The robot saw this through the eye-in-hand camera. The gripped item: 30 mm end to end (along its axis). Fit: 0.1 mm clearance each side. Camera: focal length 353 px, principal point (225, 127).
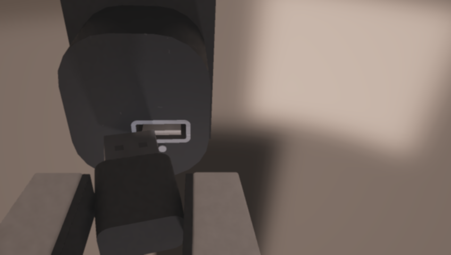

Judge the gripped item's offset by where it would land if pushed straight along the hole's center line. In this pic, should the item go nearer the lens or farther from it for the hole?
Nearer
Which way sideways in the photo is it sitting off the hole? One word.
left
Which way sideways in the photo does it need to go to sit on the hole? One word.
right
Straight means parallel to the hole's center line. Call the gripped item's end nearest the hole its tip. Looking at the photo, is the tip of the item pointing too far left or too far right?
It's pointing too far left.
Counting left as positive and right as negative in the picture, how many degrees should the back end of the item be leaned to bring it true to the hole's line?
10.8°
